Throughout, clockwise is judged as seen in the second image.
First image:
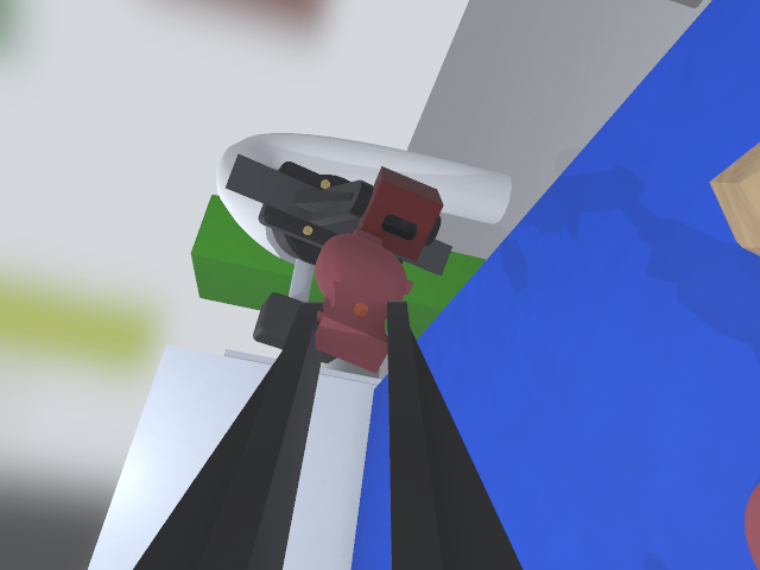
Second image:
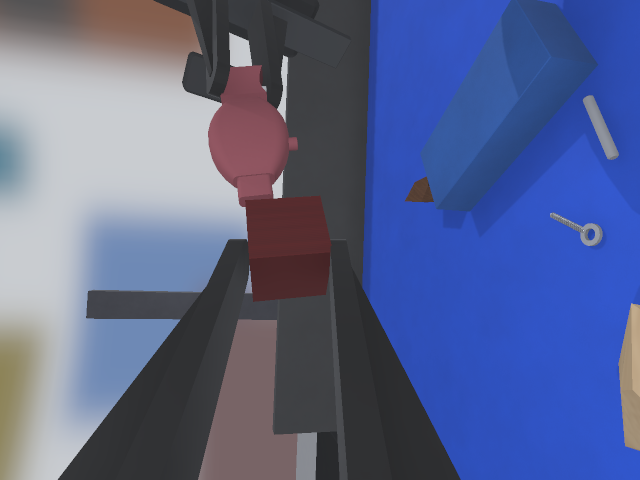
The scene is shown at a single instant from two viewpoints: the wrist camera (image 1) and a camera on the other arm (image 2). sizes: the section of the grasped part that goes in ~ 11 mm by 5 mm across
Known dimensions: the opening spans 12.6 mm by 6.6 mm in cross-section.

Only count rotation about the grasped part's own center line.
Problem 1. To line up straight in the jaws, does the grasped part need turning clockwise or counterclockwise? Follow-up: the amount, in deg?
Clockwise, 26.5°
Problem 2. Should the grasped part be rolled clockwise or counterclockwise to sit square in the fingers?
Clockwise
